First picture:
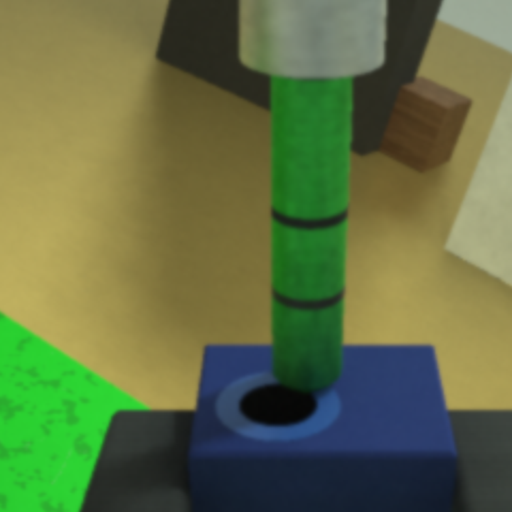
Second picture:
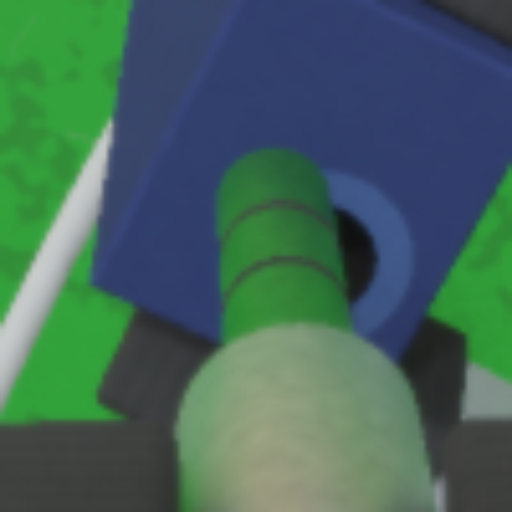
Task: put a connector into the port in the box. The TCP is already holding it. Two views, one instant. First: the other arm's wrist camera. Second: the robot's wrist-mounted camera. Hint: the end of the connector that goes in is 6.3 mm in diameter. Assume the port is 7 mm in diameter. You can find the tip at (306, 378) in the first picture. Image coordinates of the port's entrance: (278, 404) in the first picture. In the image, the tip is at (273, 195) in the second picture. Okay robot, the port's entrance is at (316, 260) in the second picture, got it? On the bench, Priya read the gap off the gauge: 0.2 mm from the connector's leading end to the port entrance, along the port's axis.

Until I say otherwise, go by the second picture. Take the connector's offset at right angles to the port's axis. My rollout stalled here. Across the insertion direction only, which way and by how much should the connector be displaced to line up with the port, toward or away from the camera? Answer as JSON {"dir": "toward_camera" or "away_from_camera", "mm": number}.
{"dir": "away_from_camera", "mm": 4.2}
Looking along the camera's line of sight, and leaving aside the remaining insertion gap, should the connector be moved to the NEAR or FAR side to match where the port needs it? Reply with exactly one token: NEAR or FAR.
FAR
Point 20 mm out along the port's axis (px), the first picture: (275, 192)
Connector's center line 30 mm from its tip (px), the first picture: (311, 57)
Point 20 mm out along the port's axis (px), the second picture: (326, 414)
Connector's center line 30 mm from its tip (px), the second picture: (298, 434)
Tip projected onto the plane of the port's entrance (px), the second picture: (273, 193)
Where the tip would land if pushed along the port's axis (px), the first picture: (306, 380)
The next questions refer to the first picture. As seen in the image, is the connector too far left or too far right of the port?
Too far right
